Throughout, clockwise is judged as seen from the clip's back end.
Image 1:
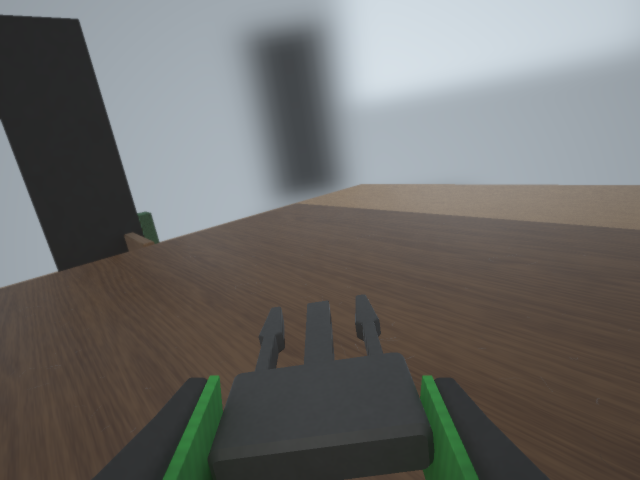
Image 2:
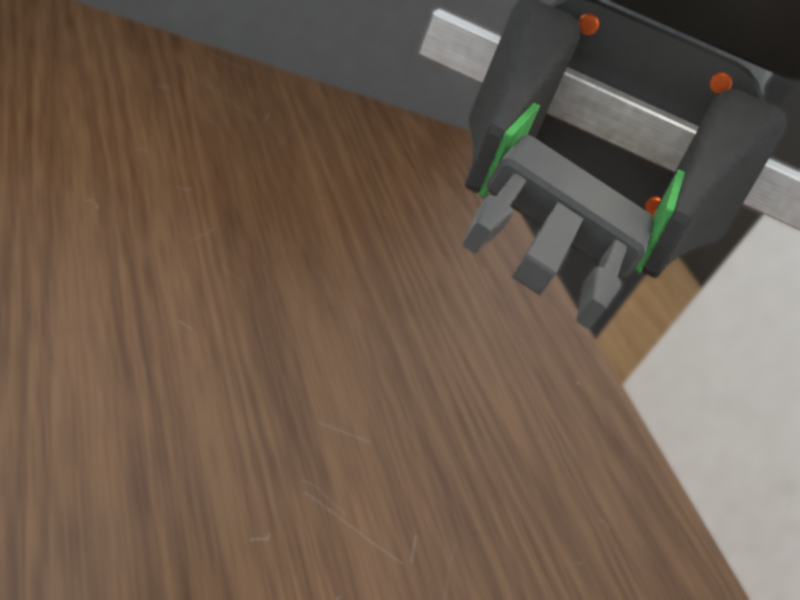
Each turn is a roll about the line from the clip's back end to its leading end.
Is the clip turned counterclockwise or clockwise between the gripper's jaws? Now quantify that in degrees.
9° counterclockwise
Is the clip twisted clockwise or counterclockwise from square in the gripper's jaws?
counterclockwise
